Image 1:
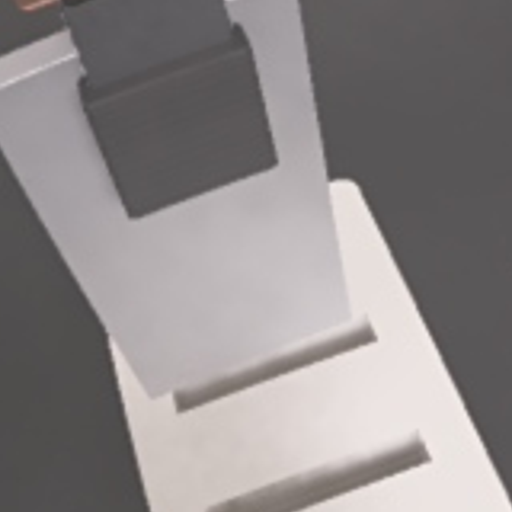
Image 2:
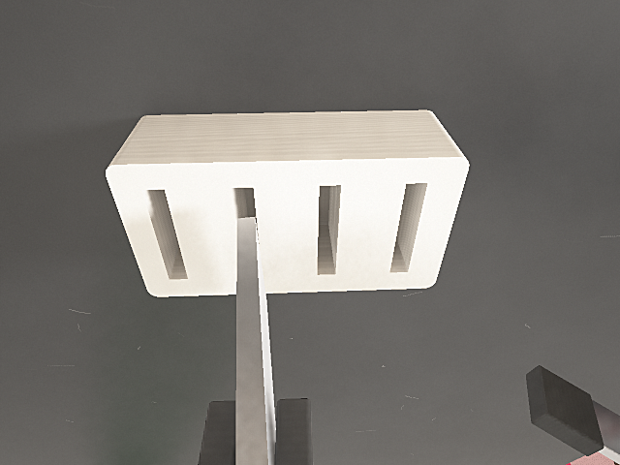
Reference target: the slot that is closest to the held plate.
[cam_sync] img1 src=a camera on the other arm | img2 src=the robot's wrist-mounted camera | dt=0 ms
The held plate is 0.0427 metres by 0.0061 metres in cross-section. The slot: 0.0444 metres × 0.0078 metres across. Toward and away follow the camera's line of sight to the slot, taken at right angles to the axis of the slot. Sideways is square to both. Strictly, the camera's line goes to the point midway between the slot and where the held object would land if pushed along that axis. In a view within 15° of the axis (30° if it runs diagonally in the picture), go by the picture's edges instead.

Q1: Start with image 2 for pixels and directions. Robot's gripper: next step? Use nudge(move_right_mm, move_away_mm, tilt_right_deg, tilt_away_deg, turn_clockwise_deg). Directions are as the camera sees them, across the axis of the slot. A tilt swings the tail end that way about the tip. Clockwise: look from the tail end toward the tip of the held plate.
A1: nudge(-2.9, -3.5, -5, 0, 2)

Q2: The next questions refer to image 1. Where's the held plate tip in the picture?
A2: (247, 348)

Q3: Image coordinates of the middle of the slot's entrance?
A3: (272, 362)

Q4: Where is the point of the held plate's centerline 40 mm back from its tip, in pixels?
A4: (200, 224)

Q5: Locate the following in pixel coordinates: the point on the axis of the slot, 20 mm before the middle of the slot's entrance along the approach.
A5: (253, 304)

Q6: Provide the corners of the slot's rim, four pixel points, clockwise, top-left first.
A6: (169, 385), (366, 313), (378, 341), (177, 414)

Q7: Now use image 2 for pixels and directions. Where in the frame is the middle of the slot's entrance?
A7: (248, 236)

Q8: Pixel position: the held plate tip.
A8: (253, 263)

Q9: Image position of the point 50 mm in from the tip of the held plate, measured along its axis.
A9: (258, 391)

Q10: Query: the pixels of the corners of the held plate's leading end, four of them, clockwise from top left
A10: (236, 218), (255, 216), (266, 300), (251, 301)

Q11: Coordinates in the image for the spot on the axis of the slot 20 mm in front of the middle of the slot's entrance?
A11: (244, 273)

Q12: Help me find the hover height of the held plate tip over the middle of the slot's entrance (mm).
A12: 10.7 mm

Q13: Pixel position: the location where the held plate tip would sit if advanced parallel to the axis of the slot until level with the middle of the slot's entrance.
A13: (254, 243)

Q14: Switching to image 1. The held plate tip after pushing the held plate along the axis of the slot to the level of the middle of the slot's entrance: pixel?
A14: (258, 377)
